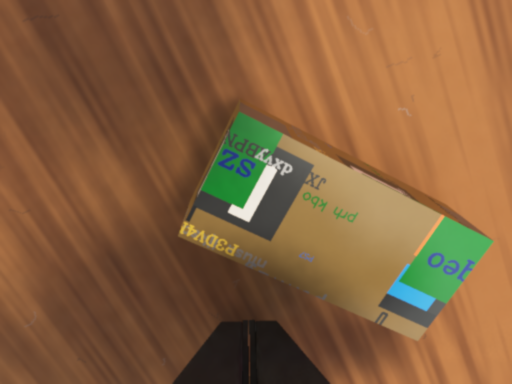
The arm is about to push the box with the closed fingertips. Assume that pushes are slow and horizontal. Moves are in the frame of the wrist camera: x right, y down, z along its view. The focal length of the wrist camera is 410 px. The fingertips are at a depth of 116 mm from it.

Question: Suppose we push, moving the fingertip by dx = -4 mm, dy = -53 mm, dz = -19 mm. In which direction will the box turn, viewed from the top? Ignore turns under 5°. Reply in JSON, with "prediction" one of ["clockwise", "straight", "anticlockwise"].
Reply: {"prediction": "clockwise"}
